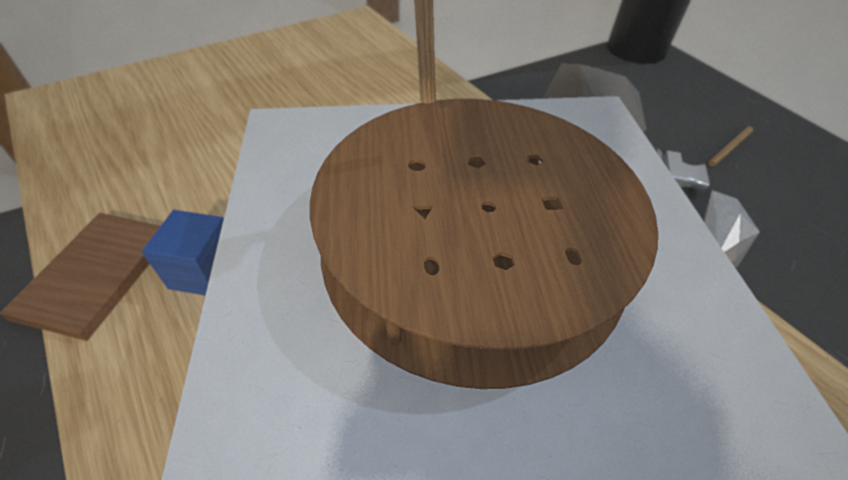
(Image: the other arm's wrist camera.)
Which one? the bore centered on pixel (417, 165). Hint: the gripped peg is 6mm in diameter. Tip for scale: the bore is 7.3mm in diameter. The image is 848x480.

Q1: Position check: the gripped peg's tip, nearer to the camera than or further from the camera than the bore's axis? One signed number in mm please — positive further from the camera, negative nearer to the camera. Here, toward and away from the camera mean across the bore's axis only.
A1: +8
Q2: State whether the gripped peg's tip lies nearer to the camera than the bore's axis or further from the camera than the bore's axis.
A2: Further
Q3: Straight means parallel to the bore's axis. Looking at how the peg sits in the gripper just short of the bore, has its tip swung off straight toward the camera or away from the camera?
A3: Its tip has swung 3° away from the camera.
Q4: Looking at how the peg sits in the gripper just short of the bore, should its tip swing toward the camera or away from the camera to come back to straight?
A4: Its tip should swing 3° toward the camera.
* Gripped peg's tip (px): [428, 99]
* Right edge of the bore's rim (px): [426, 165]
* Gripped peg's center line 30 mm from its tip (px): [424, 20]
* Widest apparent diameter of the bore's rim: 18 px
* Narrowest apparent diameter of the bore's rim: 12 px
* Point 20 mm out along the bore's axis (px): [417, 123]
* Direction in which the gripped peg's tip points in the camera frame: [0.05, 0.61, 0.79]
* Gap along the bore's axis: 25 mm
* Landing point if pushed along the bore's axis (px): [426, 152]
